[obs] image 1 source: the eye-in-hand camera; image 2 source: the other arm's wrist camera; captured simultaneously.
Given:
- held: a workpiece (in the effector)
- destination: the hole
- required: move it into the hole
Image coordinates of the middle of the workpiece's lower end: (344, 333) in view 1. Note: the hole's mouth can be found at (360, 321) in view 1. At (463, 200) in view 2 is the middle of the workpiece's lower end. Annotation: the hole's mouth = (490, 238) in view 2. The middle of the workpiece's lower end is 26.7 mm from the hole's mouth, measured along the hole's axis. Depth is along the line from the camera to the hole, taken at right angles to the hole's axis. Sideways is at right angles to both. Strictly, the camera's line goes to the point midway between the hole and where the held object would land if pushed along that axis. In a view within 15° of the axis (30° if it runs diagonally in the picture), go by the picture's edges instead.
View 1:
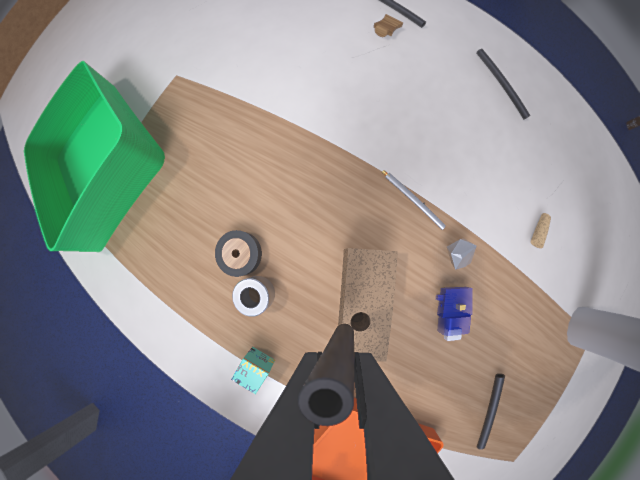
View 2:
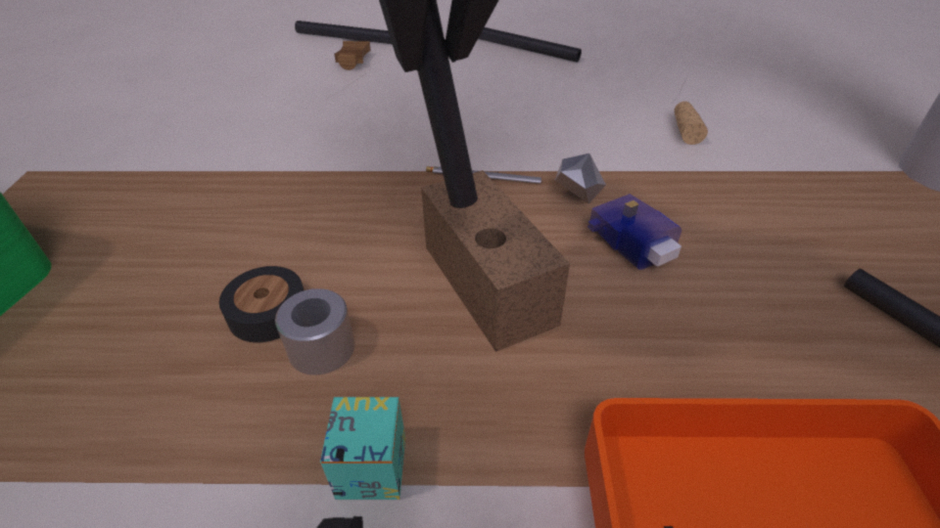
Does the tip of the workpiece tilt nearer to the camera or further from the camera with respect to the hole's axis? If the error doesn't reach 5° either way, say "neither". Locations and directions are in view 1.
further

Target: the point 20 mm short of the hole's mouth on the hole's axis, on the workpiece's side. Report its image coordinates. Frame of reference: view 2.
(491, 203)

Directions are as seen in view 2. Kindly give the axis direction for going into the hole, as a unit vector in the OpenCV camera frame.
[0.01, 0.73, 0.68]

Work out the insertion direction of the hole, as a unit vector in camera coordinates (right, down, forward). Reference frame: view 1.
[0.02, 0.05, 1.00]

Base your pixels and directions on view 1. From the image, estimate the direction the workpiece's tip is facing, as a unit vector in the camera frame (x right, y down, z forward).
[0.13, 0.21, 0.97]

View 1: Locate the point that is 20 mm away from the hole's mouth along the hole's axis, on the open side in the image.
(364, 329)

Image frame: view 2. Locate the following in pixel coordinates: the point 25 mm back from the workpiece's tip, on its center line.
(451, 147)

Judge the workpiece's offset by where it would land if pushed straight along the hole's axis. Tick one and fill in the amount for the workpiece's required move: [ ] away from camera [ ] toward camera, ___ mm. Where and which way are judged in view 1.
Away from camera, 5.2 mm

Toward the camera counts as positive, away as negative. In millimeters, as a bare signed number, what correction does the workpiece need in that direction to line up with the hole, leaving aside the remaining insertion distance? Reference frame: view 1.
-5.2

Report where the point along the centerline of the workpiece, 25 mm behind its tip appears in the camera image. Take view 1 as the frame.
(342, 340)

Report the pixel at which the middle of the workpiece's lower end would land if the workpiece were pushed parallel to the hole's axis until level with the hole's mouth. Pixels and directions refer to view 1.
(341, 322)

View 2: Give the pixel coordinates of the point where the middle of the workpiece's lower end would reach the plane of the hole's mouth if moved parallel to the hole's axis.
(464, 247)

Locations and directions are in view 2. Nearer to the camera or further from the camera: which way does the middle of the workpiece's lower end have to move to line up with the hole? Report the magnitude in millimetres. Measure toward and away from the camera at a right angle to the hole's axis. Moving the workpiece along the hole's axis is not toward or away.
further, 6.9 mm

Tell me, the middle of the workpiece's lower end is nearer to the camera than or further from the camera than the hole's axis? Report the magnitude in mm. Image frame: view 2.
nearer, 6.9 mm

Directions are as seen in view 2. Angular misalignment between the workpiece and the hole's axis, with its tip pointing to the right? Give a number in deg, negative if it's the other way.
10
